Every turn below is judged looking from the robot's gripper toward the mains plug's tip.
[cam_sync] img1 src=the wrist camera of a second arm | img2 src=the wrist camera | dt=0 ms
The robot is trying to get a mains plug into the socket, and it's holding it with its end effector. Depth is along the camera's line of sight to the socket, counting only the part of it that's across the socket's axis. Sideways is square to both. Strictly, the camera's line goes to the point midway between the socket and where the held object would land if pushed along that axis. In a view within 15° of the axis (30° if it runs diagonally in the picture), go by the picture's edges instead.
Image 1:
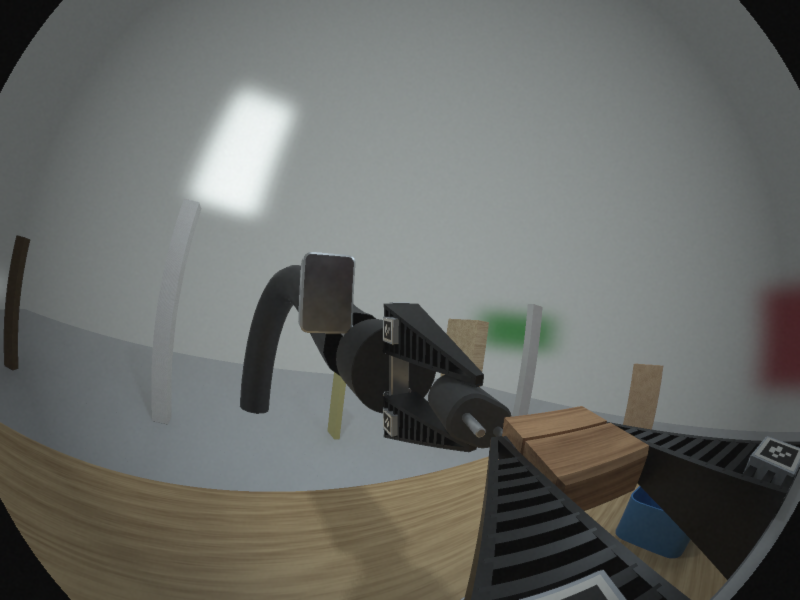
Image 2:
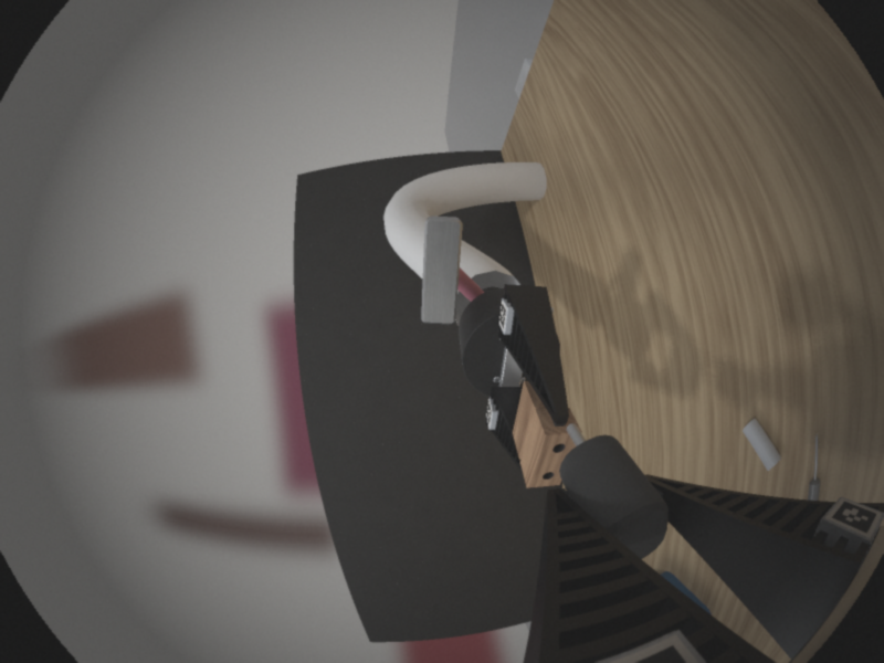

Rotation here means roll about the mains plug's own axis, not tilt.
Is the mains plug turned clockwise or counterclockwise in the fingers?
Counterclockwise
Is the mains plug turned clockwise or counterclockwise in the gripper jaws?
Counterclockwise
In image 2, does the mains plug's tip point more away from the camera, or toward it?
Away
